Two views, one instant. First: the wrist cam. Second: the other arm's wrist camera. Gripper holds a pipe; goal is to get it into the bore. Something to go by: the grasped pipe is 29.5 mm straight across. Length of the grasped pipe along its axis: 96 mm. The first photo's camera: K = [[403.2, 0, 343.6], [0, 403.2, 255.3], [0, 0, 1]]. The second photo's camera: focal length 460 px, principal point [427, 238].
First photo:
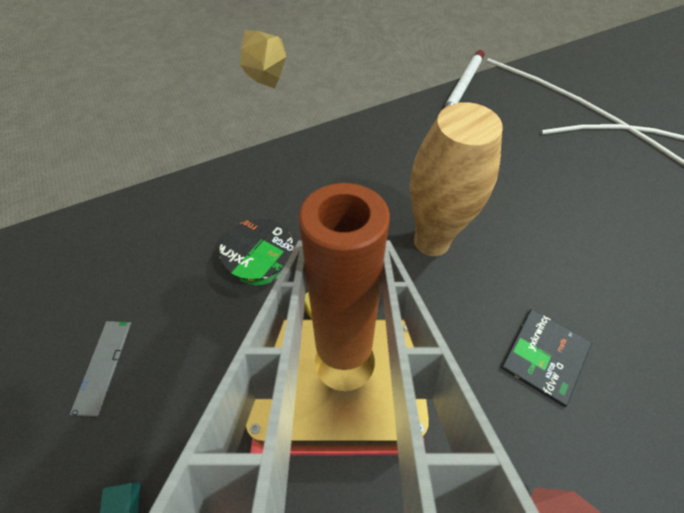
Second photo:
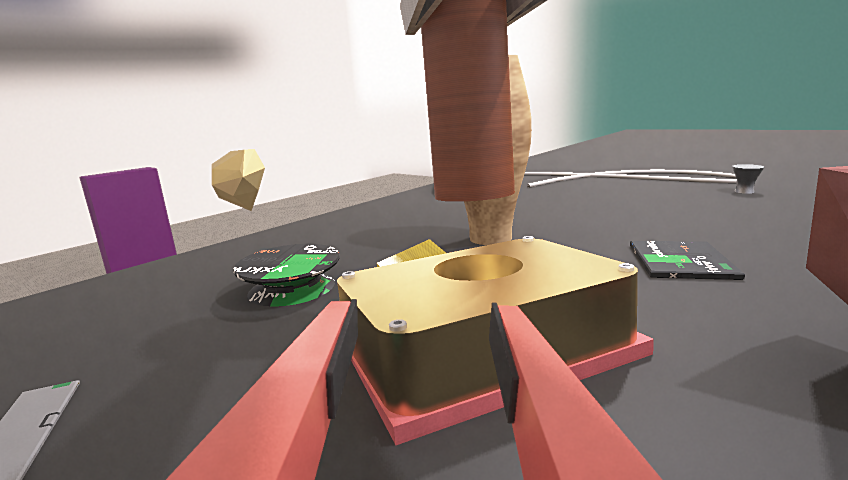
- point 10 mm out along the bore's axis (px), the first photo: [344, 353]
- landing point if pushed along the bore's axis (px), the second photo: [479, 267]
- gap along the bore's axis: 28.2 mm
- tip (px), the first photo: [344, 342]
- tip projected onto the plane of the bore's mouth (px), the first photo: [344, 363]
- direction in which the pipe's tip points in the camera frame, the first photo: [0.00, 0.61, 0.80]
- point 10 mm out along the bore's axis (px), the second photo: [476, 241]

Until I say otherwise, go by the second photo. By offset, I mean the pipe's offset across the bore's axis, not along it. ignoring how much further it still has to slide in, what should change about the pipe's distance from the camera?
make it farther

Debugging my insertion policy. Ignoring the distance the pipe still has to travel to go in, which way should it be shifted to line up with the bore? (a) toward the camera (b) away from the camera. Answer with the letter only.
b
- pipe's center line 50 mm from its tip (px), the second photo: [465, 52]
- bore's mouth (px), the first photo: [344, 360]
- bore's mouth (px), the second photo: [477, 266]
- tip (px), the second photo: [474, 194]
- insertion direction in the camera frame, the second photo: [0.09, 0.97, 0.22]

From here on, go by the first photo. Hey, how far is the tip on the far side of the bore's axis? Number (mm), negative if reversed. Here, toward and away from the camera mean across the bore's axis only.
-1.8
